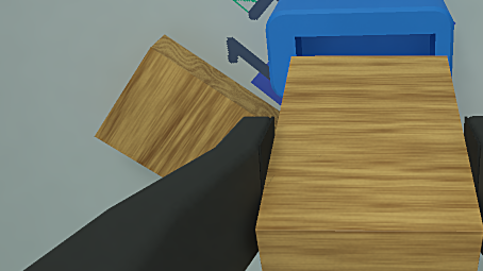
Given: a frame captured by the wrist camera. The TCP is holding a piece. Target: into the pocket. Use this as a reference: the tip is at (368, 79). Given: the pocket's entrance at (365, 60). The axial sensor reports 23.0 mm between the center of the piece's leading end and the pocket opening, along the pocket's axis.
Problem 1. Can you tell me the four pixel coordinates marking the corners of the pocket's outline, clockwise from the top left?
(294, 36), (435, 33), (434, 83), (298, 86)

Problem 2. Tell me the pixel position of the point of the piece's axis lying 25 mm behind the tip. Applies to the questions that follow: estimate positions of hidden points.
(368, 132)

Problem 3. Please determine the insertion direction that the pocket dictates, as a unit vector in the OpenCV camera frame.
[0.02, -0.41, 0.91]

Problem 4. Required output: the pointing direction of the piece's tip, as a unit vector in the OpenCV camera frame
[0.02, -0.59, 0.81]

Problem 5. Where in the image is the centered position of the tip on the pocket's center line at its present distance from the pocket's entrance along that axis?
(365, 86)

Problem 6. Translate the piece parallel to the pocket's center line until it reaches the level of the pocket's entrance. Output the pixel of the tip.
(368, 54)

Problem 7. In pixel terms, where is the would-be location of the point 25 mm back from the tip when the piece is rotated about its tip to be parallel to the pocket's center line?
(369, 115)

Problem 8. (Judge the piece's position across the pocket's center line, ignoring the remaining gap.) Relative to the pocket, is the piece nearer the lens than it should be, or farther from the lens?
Nearer

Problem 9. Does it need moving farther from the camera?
Yes.

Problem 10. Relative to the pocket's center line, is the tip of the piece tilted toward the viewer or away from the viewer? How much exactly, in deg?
12° toward

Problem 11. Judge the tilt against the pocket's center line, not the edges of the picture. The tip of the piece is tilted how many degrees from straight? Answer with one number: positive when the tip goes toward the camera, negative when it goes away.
+12°

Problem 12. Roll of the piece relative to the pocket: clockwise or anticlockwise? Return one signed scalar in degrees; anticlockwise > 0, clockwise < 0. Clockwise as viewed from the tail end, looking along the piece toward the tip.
-1
